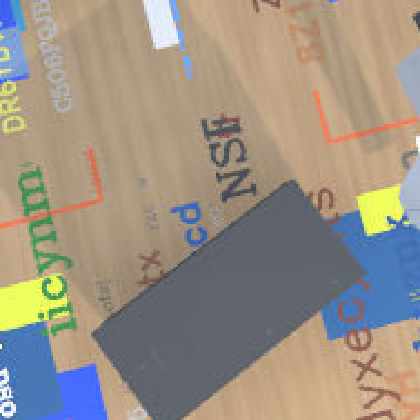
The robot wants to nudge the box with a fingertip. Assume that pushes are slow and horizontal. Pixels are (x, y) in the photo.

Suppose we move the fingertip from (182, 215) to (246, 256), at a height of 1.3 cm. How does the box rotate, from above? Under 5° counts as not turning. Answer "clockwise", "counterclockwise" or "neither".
clockwise
